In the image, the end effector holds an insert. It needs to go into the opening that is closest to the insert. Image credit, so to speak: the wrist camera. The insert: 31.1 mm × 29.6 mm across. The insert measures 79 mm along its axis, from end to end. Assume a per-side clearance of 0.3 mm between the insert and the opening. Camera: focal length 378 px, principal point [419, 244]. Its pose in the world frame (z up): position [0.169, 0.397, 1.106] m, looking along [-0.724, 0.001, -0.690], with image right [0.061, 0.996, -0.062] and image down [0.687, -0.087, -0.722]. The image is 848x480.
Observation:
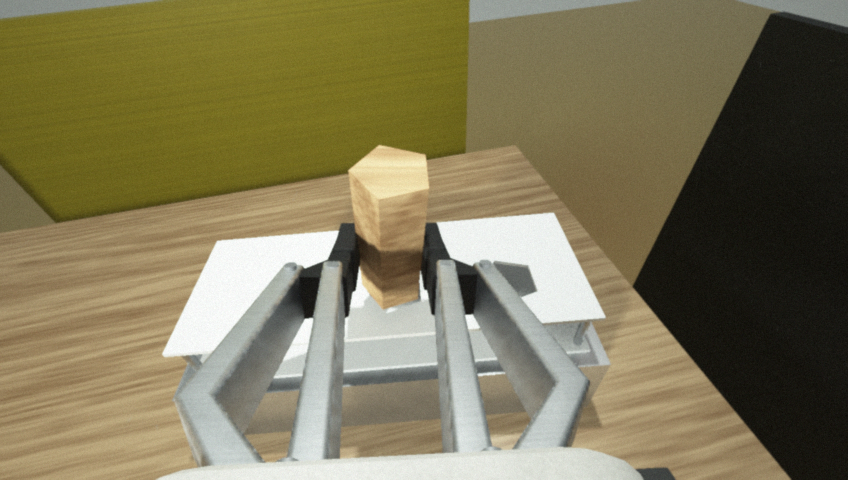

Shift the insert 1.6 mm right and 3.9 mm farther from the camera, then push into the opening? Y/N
No. Tilt the insert's upper end 5° left and 9° farther from the camera, pivoting on its tip. Then make that move, and slide it straight in.
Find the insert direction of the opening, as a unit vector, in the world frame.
[0.00, 0.00, -1.00]
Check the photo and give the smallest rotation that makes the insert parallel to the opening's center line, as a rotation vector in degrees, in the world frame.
[6, -8, 0]
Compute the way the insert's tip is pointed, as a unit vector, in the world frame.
[-0.14, -0.11, -0.98]
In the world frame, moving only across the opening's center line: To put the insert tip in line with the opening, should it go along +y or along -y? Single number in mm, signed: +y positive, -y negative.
+1.2
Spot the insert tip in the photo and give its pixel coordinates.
[392, 284]
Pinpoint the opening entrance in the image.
[396, 289]
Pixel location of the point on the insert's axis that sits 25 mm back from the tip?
[392, 256]
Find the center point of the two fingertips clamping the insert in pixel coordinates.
[389, 242]
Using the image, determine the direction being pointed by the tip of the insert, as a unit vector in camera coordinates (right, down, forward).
[-0.05, 0.63, 0.78]
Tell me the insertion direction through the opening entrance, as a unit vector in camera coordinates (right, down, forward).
[0.06, 0.72, 0.69]
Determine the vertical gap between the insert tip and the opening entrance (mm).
9.4
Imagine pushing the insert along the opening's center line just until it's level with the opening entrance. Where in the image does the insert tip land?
[394, 295]
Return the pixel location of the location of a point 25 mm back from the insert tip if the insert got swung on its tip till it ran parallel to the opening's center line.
[386, 251]
